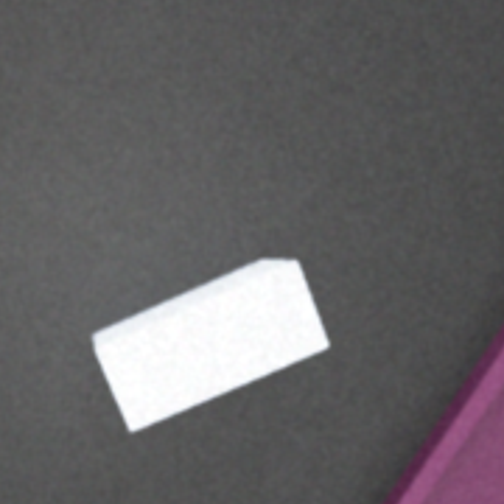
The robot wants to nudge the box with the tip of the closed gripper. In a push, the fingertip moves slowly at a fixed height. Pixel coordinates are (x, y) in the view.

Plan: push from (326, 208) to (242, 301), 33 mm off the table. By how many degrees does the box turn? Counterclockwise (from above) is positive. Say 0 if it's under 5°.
0
